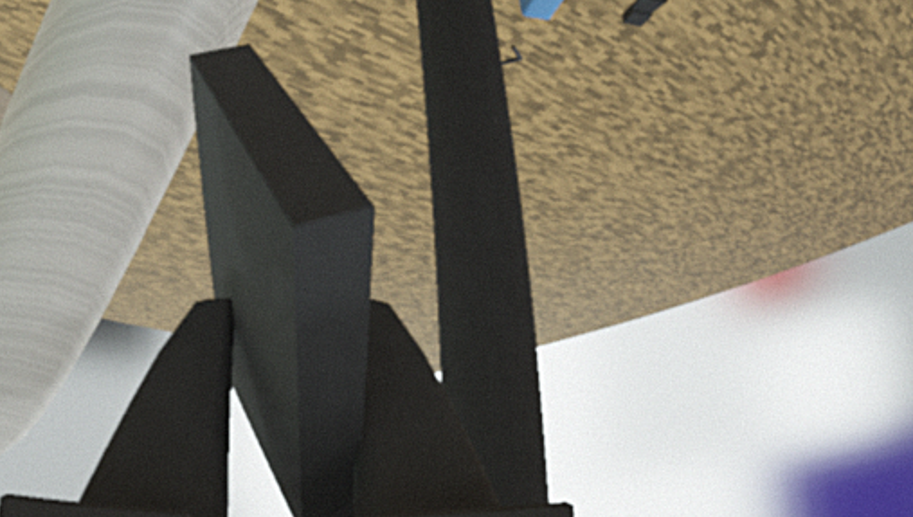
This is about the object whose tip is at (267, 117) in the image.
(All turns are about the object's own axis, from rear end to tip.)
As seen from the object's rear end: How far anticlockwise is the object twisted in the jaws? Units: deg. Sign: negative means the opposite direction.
-23
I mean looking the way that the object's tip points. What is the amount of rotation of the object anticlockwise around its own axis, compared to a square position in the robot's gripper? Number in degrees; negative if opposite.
-23
